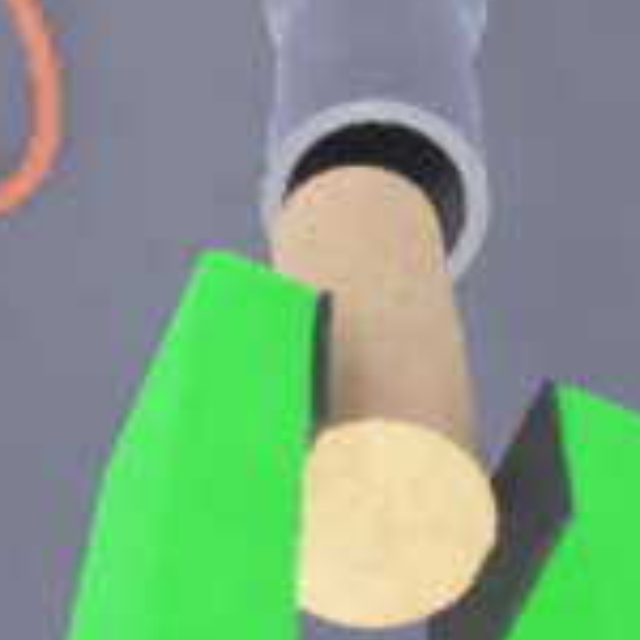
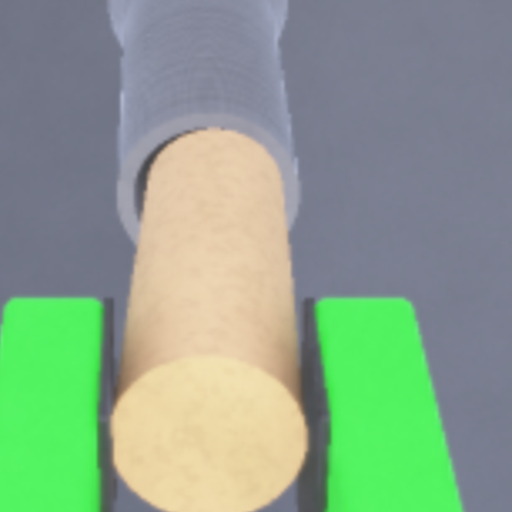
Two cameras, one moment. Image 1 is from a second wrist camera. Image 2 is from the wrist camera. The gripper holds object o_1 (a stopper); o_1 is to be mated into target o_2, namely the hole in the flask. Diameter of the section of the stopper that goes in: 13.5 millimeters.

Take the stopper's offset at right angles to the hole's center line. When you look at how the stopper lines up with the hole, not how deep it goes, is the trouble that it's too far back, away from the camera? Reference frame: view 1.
Yes
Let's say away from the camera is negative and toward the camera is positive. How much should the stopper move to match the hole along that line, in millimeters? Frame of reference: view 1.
+2 mm
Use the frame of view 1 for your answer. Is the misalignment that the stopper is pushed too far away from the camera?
Yes
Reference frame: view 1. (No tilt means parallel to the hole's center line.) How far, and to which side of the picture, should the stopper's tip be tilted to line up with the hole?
2.1° to the right
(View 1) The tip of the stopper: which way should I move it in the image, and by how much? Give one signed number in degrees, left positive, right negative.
-2.1°
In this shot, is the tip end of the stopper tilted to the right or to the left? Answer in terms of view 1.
It's tilted to the left.
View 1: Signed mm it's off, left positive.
1 mm
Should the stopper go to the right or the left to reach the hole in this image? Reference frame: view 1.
The right
